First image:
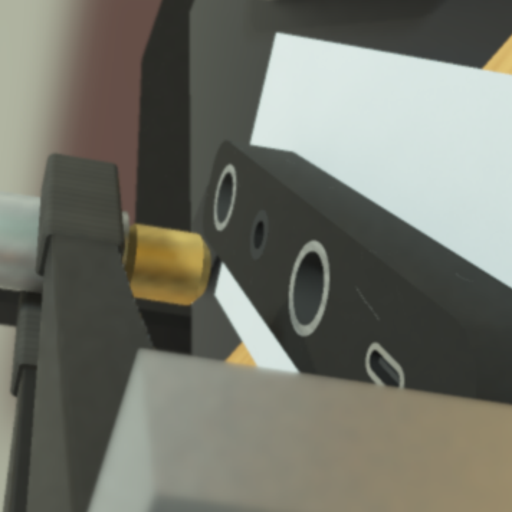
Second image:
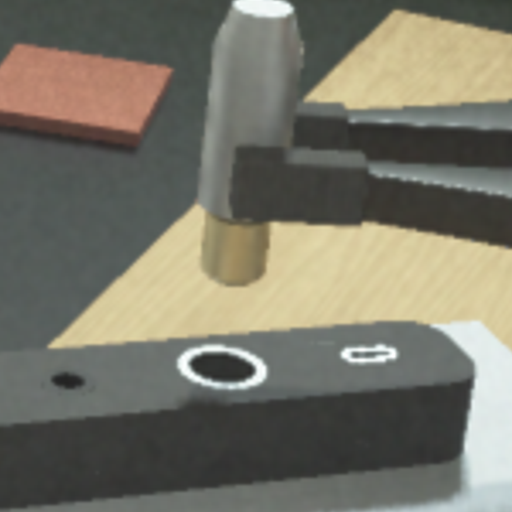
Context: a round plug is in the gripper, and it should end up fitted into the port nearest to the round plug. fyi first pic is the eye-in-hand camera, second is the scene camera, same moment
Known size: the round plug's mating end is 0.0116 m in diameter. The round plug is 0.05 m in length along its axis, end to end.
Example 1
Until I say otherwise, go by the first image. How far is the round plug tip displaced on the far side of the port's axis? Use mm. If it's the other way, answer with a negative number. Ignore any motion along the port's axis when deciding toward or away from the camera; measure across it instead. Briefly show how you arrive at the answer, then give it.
The first image: tip at [202, 271], port at [308, 288]
The second image: tip at [231, 277], port at [222, 367]
Let g be the gap along the axis, d the offset away from the first image's camera, and s the offset downward in the first image
s ≈ -0.1 mm
In the first image it looks 16.4 mm out along the axis: 0.92 g + 0.38 d = 16.4
In the second image it looks -0.2 mm across the axis (right is positive): -0.73 d + 0.68 s = -0.2
Solving: g = 17.8 mm, d = 0.2 mm
So: 0.2
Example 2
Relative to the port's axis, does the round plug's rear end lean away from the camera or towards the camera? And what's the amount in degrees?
0°
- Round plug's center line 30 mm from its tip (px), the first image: [20, 241]
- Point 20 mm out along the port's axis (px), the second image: [234, 265]
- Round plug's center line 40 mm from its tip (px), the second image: [257, 61]
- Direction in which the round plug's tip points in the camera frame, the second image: [-0.09, 0.93, 0.35]
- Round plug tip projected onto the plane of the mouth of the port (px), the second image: [220, 367]
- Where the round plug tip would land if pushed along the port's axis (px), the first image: [307, 287]
